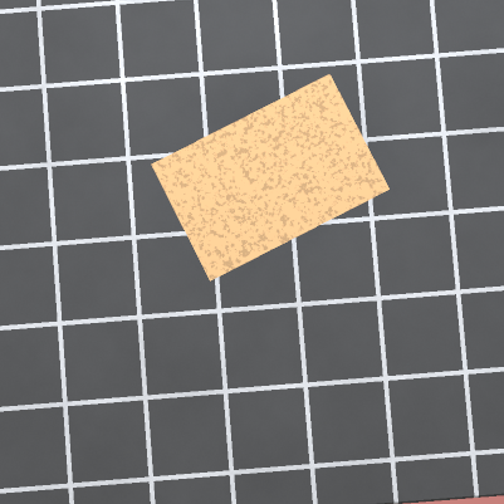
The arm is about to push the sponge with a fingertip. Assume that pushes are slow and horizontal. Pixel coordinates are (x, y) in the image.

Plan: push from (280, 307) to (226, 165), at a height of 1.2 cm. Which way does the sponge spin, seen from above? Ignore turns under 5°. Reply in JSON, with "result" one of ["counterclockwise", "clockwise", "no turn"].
{"result": "clockwise"}
